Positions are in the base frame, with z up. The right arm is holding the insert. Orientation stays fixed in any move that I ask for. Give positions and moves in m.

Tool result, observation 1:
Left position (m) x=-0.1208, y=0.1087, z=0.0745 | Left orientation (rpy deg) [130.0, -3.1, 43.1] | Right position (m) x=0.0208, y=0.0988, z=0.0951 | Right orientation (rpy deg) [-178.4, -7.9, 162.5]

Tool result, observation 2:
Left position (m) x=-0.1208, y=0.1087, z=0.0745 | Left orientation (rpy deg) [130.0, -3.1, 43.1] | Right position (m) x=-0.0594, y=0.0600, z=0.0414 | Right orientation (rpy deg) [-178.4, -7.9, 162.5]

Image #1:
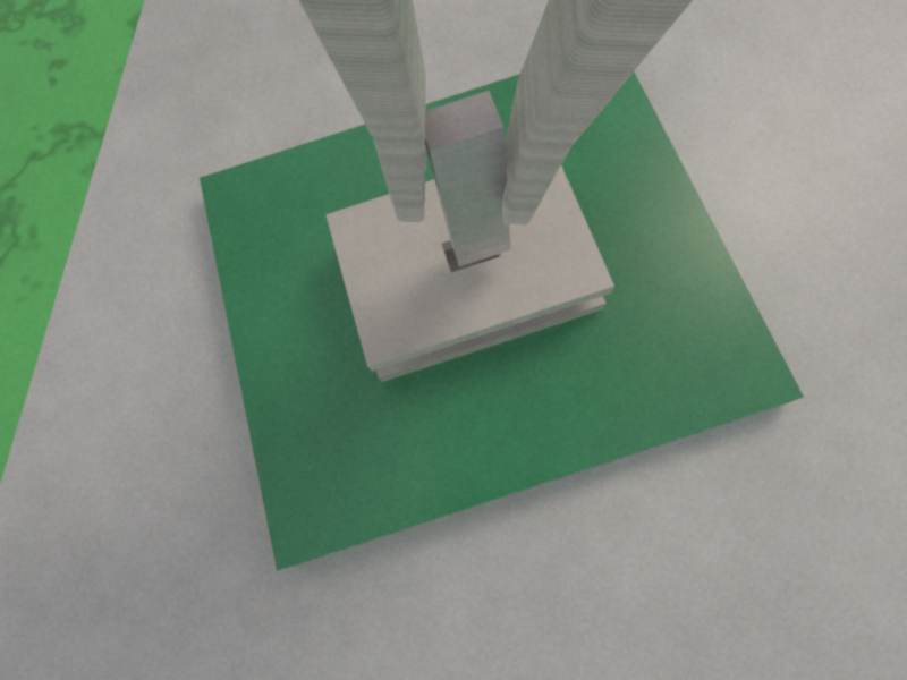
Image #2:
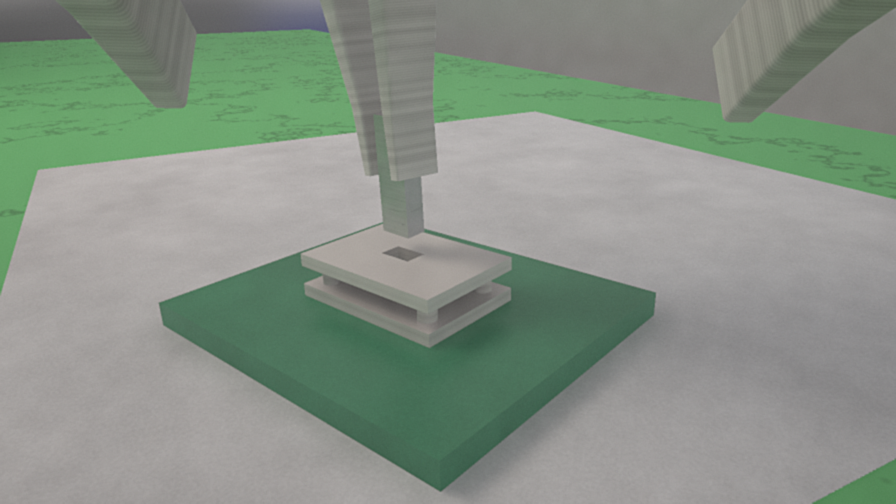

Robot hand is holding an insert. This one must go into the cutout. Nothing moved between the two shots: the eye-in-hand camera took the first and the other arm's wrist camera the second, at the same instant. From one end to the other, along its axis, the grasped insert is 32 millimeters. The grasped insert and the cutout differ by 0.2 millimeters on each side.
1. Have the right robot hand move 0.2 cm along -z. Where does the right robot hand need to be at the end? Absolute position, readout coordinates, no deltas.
x=-0.0594, y=0.0600, z=0.0394
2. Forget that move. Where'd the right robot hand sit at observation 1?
x=0.0208, y=0.0988, z=0.0951
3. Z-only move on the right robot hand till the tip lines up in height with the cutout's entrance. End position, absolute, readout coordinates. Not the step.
x=-0.0594, y=0.0600, z=0.0358
